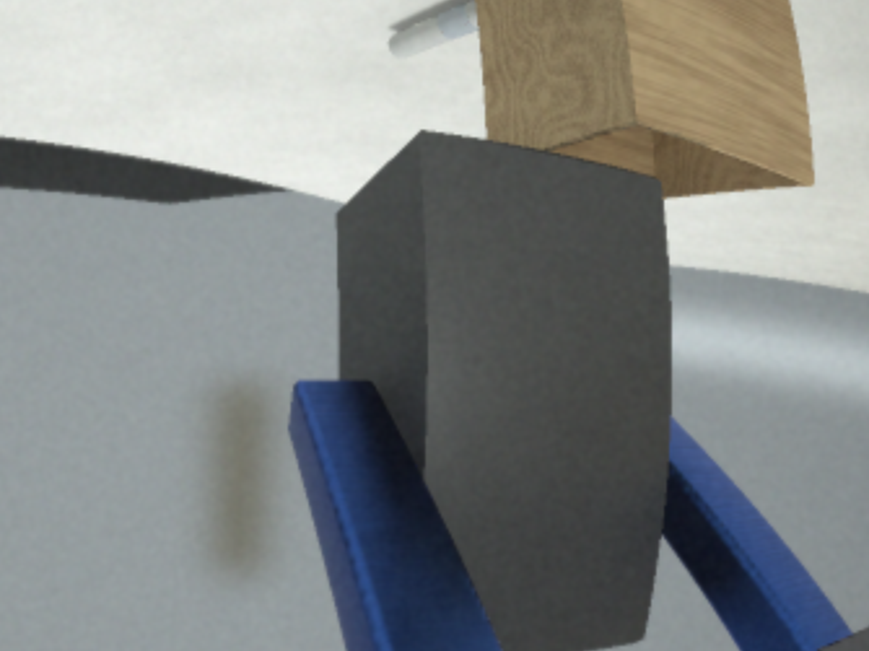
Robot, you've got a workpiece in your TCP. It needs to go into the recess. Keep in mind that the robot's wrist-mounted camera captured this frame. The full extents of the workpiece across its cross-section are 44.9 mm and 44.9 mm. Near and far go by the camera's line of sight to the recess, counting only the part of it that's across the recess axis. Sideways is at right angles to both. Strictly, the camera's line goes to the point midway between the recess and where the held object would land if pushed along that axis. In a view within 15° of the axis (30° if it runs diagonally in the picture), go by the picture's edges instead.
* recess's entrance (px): (649, 171)
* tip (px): (486, 188)
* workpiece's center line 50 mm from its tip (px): (489, 470)
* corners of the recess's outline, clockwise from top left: (494, 168), (637, 125), (807, 185), (655, 199)
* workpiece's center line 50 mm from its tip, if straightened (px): (474, 462)
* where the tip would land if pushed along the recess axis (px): (484, 135)
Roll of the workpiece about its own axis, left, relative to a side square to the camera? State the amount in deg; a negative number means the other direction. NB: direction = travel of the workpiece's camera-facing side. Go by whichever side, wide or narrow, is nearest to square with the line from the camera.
-29
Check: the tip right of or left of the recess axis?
left
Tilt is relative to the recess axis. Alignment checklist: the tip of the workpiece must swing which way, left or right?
right
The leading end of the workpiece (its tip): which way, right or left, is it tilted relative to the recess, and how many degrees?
Left, 4°
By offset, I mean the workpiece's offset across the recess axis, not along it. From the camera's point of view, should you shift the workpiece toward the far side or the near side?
The far side
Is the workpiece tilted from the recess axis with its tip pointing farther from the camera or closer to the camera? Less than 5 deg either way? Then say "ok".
farther
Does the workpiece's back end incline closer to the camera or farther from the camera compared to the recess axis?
closer
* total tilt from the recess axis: 8 deg
